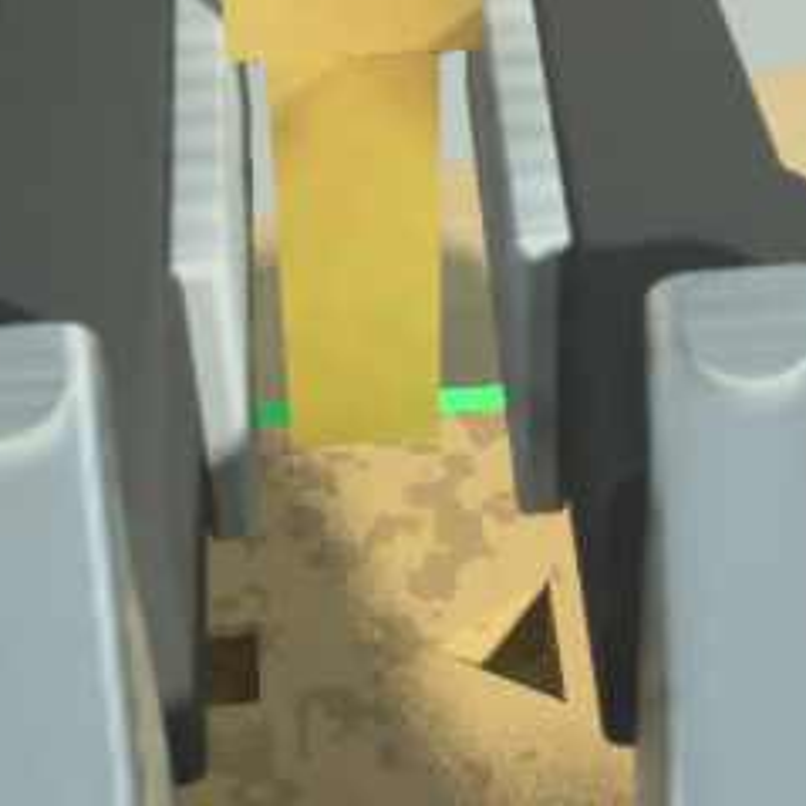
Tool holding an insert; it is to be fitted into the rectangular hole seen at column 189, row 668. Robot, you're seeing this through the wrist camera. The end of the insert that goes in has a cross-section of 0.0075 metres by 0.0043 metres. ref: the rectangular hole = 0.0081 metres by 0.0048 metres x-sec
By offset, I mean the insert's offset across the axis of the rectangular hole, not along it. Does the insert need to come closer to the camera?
No.
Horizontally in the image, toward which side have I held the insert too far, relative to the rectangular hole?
The right.
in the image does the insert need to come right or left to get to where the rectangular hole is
left
